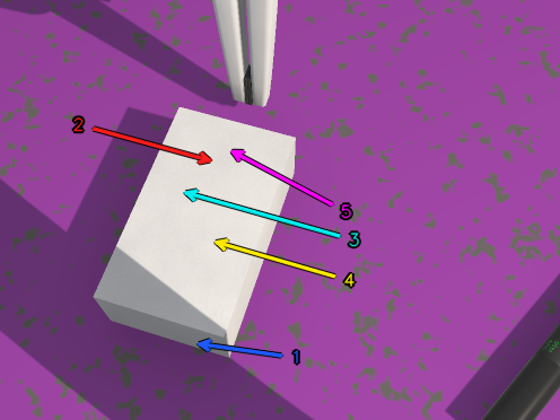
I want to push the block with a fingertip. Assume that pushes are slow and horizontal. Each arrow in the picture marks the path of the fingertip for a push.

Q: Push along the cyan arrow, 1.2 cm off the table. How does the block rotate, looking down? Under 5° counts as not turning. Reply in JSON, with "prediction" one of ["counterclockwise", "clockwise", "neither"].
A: {"prediction": "counterclockwise"}
